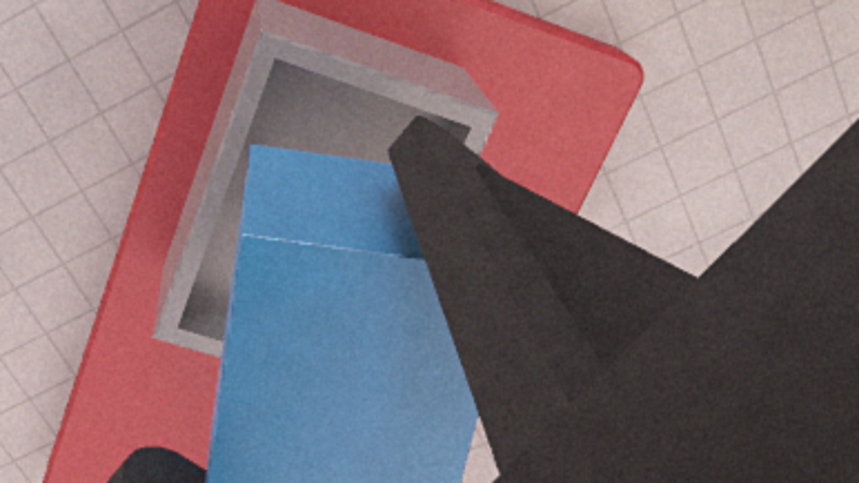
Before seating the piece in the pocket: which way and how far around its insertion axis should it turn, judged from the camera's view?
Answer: clockwise 12°

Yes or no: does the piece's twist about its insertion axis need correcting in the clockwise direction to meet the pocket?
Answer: Yes

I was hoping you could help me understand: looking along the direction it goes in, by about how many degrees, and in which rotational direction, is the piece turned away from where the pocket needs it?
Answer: 12° counterclockwise

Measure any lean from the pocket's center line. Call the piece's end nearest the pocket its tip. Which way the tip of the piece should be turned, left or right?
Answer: It should be turned to the left.

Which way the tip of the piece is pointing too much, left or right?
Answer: It points too much to the right.

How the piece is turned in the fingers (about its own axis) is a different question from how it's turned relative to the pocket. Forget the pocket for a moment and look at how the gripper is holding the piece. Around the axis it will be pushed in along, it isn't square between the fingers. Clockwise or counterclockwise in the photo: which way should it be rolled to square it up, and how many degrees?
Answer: clockwise, 30 degrees

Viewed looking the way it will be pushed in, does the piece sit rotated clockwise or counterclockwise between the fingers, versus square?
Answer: counterclockwise

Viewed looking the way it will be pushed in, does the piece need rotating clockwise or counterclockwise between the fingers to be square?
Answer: clockwise
